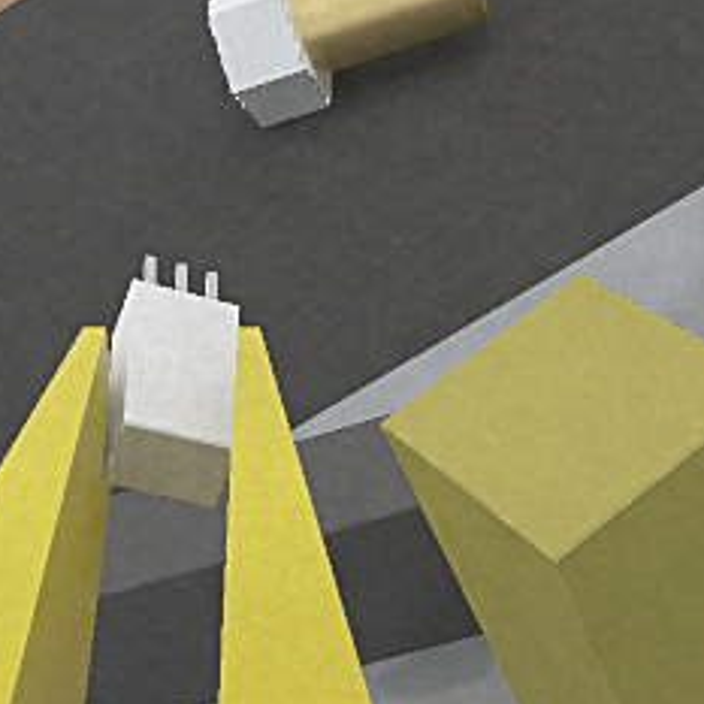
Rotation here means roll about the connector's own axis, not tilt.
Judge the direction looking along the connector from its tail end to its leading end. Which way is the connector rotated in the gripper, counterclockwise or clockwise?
clockwise
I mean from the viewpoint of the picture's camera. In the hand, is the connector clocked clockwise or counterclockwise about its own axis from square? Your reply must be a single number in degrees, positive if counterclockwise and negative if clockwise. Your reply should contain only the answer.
-19
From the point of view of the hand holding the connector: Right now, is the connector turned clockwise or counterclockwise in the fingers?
clockwise
